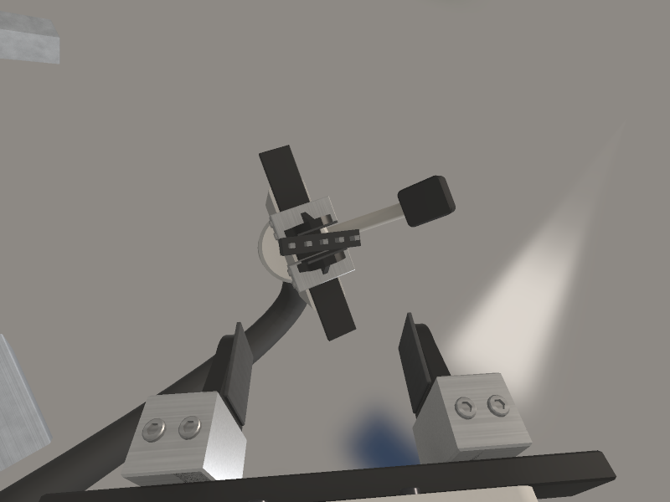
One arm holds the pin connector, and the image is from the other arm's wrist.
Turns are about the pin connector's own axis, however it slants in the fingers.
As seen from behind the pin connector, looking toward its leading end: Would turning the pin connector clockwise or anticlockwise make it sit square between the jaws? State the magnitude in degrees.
13° clockwise
